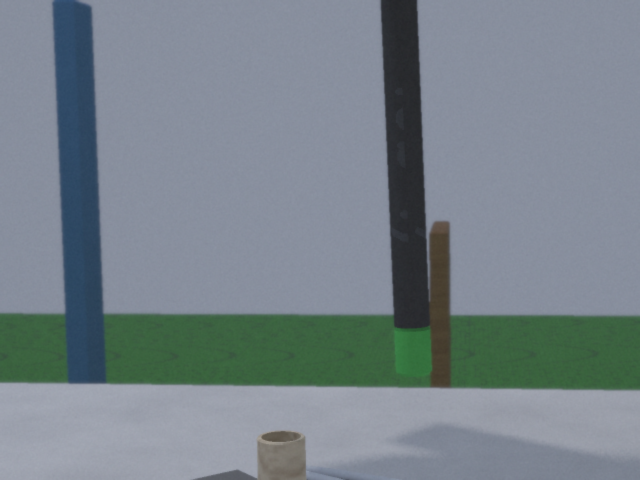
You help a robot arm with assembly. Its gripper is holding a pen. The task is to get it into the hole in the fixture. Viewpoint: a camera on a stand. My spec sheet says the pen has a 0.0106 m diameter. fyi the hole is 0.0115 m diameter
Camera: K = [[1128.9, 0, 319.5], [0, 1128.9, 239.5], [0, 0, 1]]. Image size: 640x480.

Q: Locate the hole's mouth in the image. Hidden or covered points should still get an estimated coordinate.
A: (281, 436)
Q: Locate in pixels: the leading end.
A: (414, 374)
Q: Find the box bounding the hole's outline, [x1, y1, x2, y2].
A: [261, 431, 300, 442]
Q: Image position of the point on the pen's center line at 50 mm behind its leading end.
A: (407, 204)
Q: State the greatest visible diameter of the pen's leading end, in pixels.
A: 29 px
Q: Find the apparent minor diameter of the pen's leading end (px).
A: 6 px
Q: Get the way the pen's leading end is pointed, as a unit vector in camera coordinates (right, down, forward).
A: [0.05, 1.00, 0.08]
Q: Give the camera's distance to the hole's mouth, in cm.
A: 33.0 cm
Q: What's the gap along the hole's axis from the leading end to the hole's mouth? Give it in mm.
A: 16 mm
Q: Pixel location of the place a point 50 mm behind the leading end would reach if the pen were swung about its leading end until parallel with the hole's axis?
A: (412, 204)
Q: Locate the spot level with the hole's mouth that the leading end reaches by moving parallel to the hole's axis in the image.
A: (414, 425)
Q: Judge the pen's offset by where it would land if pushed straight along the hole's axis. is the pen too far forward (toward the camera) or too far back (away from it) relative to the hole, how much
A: too far back, 10 mm
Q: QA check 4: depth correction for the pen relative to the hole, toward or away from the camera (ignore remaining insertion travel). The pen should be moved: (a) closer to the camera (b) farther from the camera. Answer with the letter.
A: a
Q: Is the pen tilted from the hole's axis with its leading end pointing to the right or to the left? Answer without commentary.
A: Right
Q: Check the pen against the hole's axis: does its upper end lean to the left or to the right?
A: Left
